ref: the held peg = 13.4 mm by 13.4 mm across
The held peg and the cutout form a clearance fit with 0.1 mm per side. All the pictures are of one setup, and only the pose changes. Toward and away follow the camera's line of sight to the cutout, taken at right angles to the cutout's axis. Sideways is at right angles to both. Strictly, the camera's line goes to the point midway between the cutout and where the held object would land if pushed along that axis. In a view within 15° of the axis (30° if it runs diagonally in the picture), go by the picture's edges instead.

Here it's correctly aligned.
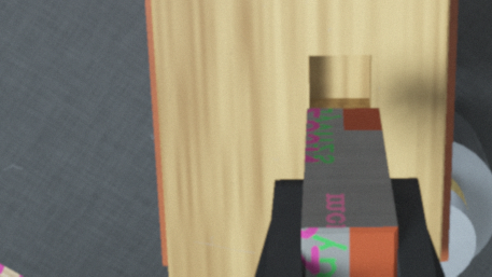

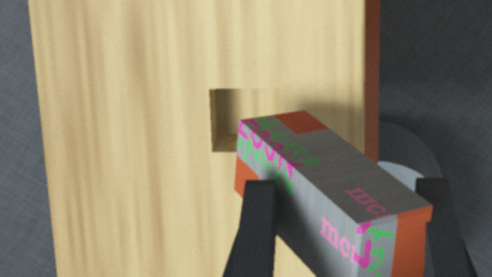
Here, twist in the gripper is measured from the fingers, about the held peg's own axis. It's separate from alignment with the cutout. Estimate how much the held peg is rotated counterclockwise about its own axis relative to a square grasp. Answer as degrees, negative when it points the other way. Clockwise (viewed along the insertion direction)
-6.7
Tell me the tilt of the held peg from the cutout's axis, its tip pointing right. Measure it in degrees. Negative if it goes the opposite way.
-30.5
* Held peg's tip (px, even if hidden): (268, 147)

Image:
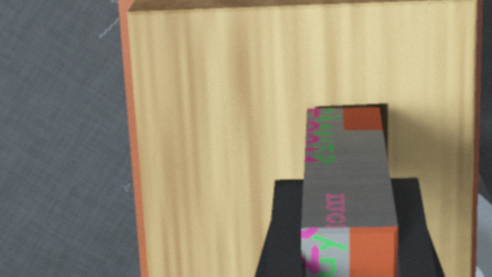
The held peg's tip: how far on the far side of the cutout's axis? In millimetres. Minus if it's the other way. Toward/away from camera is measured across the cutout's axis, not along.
-0.5
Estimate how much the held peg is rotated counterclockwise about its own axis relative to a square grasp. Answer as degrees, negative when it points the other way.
0.0
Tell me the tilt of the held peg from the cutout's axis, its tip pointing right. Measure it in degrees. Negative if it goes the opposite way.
3.1
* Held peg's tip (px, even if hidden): (342, 139)

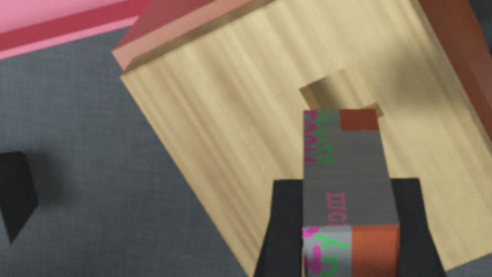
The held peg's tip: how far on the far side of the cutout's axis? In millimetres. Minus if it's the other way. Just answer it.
-2.6
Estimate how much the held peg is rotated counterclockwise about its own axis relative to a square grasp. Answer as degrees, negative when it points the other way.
0.0
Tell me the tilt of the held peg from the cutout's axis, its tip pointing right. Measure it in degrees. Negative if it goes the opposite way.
-4.6
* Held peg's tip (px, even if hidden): (339, 140)

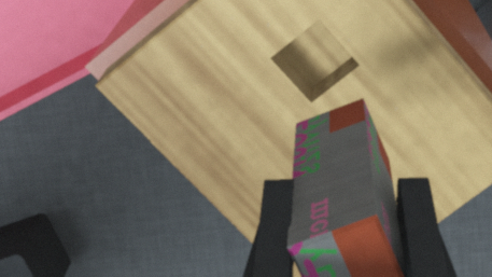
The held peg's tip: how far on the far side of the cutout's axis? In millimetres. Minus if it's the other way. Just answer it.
5.9
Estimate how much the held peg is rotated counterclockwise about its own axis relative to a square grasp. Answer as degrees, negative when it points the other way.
21.6
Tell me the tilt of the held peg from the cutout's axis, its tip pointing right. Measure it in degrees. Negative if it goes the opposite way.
0.0
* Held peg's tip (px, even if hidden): (342, 139)

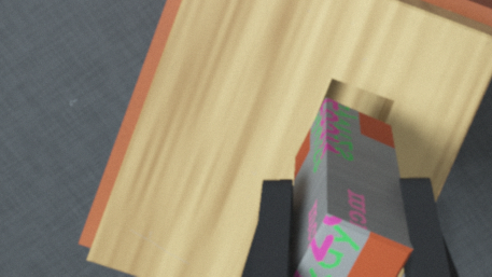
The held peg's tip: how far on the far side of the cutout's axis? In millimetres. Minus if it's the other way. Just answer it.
-1.3
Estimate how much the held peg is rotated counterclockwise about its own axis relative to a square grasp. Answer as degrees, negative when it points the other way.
-26.0
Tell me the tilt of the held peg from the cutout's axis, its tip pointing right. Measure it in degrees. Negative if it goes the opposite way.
1.4
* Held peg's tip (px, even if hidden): (342, 139)

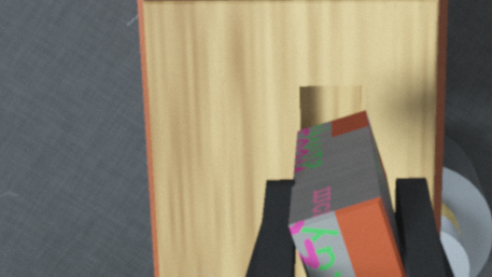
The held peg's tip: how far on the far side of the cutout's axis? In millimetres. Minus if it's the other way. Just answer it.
-4.4
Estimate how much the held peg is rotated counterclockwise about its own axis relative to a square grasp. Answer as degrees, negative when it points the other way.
17.2
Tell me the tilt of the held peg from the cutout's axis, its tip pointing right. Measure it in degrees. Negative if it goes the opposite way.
-0.2
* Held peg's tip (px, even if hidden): (342, 152)

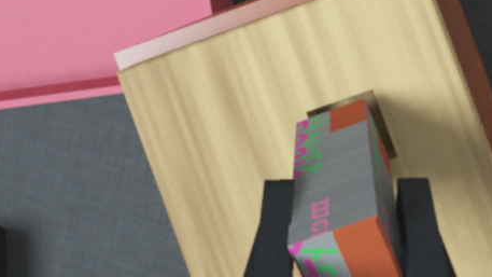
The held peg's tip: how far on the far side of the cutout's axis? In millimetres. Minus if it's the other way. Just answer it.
1.0
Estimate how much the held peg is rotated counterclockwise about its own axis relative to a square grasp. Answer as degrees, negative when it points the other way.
21.1
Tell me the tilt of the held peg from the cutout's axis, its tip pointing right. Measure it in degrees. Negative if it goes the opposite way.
-12.1
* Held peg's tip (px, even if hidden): (342, 139)
